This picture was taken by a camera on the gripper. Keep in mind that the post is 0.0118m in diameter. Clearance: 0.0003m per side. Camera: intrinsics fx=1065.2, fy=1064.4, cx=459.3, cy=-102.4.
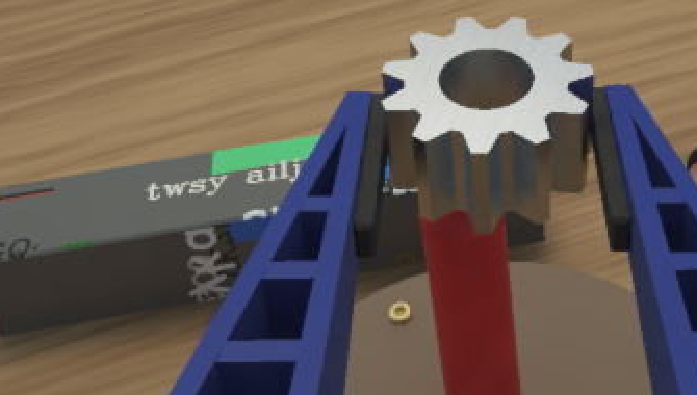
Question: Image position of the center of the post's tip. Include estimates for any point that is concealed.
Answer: (461, 209)
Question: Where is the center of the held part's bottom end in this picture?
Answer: (489, 155)
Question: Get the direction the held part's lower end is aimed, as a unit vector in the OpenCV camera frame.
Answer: [0.05, 0.87, 0.49]
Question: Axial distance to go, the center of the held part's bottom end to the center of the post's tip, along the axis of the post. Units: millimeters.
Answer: 10.5 mm
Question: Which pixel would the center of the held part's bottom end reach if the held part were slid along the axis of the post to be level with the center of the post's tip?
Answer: (495, 214)
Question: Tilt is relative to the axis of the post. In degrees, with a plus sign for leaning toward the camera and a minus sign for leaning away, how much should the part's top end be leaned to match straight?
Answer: -2°
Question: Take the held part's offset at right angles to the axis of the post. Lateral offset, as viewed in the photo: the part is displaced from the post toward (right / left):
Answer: Right
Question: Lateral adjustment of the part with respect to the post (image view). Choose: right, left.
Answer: Left
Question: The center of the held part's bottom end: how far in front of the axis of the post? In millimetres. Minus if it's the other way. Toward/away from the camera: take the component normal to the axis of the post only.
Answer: +1.7
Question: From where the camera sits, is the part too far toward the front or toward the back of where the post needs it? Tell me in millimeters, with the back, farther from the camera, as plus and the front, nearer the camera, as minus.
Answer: -1.7 mm
